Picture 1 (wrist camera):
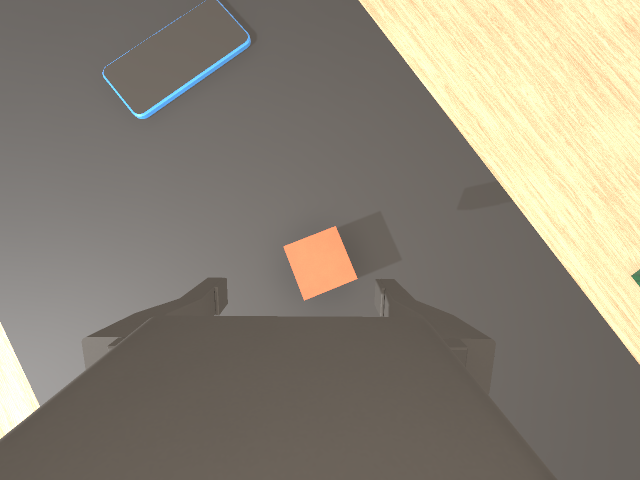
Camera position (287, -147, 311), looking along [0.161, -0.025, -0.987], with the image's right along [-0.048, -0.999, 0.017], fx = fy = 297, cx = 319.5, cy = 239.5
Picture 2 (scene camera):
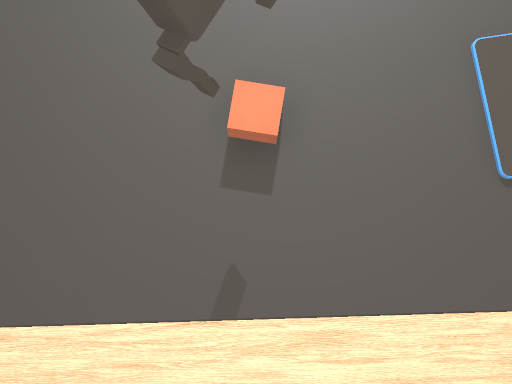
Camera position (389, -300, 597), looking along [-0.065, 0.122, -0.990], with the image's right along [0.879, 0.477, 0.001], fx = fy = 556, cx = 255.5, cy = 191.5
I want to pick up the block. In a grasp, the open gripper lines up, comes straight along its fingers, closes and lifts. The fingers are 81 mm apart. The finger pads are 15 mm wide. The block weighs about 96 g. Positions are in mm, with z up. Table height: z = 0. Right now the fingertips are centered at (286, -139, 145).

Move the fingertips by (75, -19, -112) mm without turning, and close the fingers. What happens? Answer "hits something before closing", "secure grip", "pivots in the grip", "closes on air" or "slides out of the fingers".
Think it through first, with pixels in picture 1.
Open fingertips: (281, 209) and (364, 210)
Their height above the table: 33 mm
Way in: clear.
Between the pads: nothing. They close 6 mm to the side of it.
Answer: closes on air

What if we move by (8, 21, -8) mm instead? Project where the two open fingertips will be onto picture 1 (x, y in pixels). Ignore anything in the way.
(195, 278) and (335, 279)

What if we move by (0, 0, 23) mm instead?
(213, 290) and (384, 292)
